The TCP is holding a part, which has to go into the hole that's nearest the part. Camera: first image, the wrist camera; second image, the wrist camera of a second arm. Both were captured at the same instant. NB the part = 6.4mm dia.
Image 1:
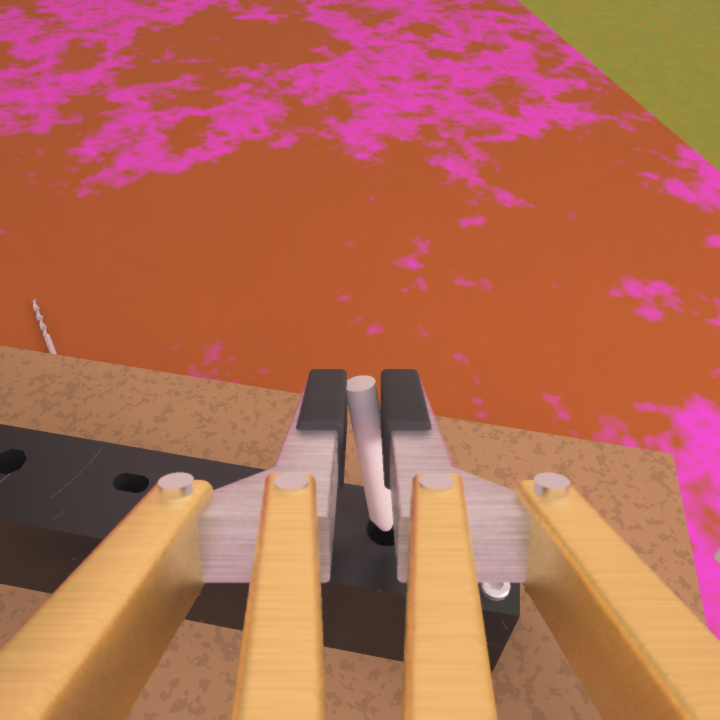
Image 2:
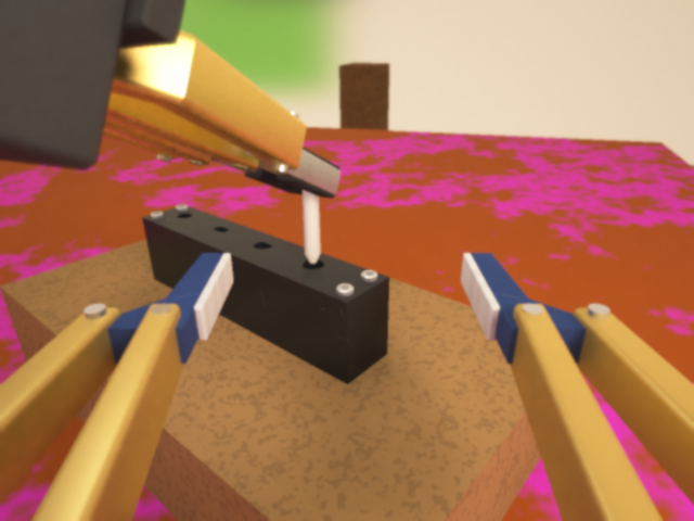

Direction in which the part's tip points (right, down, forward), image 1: [0.15, 0.87, 0.46]
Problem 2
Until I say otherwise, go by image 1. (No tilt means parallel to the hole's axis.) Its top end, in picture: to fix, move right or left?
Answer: right
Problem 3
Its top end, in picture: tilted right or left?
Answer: left
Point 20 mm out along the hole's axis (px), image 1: (392, 477)
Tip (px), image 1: (385, 527)
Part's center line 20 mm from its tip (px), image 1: (373, 456)
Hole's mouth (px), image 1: (385, 527)
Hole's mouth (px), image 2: (313, 264)
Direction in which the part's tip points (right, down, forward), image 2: [0.03, 1.00, 0.07]
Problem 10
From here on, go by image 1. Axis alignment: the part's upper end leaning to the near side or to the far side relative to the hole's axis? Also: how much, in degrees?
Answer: 15.7° to the far side
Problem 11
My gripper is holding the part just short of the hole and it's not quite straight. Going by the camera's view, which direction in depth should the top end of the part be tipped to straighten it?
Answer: Toward the camera
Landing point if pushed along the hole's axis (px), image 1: (385, 528)
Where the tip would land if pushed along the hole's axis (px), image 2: (312, 264)
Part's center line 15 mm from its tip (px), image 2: (311, 225)
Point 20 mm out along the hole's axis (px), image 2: (311, 217)
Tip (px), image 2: (312, 262)
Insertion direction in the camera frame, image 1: [-0.05, 0.71, 0.71]
